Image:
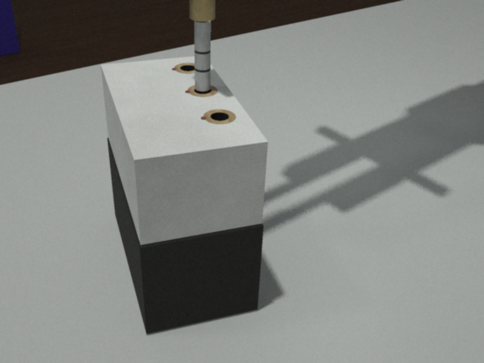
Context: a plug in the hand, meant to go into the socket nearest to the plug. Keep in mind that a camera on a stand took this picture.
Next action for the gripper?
It's lined up and straight, so push it straight in.
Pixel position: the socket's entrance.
(202, 90)
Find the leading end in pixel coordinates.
(202, 90)
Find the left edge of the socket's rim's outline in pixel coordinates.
(193, 90)
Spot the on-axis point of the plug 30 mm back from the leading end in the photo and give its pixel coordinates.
(202, 17)
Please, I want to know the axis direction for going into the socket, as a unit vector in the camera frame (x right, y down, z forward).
[-0.03, 0.83, 0.56]
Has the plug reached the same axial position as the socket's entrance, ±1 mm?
yes
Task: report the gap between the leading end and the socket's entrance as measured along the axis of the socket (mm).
0.2 mm
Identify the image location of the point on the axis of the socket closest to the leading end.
(202, 90)
